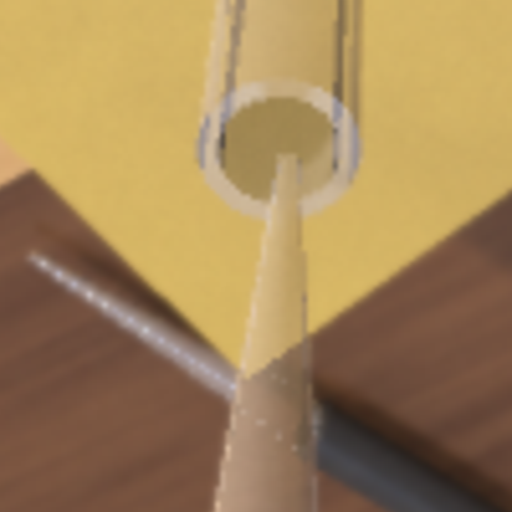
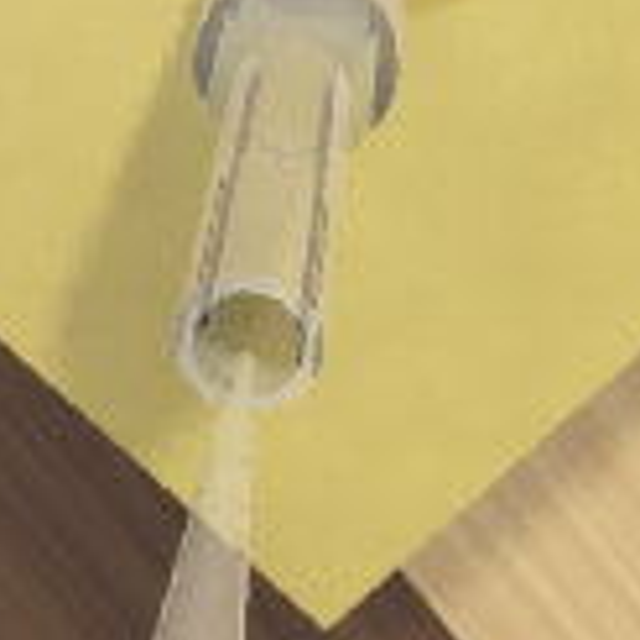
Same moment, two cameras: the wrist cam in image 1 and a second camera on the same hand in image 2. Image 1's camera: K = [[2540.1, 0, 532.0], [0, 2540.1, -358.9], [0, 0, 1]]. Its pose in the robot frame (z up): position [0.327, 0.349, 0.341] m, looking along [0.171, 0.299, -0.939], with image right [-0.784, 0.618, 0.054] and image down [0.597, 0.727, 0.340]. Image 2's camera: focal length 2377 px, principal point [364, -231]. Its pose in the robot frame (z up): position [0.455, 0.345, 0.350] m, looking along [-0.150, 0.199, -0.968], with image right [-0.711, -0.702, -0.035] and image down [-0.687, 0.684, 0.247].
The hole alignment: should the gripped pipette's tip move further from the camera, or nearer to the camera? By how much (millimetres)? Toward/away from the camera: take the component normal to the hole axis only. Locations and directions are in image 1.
nearer, 0.2 mm

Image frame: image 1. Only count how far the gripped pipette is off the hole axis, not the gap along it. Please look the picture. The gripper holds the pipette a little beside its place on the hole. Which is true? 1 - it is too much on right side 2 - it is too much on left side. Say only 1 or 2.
1

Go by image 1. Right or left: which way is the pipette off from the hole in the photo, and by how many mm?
Right, 0.8 mm
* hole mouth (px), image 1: [279, 150]
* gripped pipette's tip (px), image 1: [288, 162]
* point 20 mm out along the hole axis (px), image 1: [267, 301]
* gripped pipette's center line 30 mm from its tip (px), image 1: [273, 405]
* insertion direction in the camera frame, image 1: [-0.05, -0.34, 0.94]
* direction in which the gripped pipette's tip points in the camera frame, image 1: [-0.06, -0.34, 0.94]
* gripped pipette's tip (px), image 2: [245, 361]
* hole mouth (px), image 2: [248, 344]
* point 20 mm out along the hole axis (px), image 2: [227, 472]
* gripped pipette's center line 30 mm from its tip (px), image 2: [211, 569]
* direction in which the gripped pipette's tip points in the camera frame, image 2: [0.03, -0.25, 0.97]
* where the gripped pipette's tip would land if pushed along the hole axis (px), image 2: [247, 352]
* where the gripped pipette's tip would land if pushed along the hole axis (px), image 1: [288, 152]

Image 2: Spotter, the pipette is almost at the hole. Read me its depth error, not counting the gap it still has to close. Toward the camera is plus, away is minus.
-0.8 mm
